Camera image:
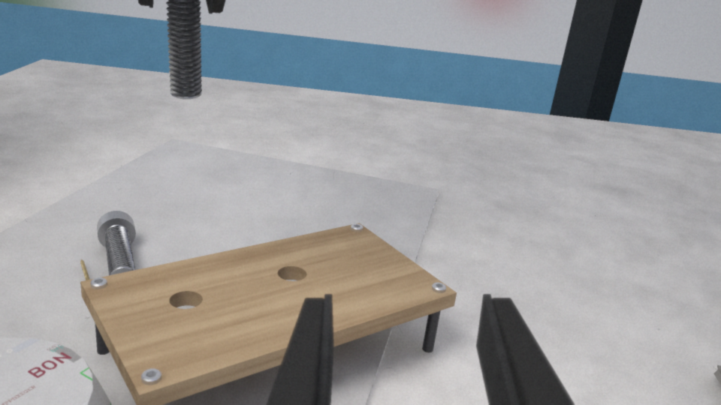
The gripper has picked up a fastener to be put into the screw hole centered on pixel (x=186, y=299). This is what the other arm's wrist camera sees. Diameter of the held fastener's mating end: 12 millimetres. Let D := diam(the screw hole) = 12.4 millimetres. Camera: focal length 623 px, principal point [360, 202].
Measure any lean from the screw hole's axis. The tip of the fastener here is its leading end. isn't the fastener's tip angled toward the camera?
no
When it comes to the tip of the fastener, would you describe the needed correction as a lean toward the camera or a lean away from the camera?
Toward
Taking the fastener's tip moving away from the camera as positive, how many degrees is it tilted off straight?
8°
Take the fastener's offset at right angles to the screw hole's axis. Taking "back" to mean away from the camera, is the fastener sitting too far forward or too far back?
too far back
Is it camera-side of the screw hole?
No.
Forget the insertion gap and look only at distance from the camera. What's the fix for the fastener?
Move it toward the camera.
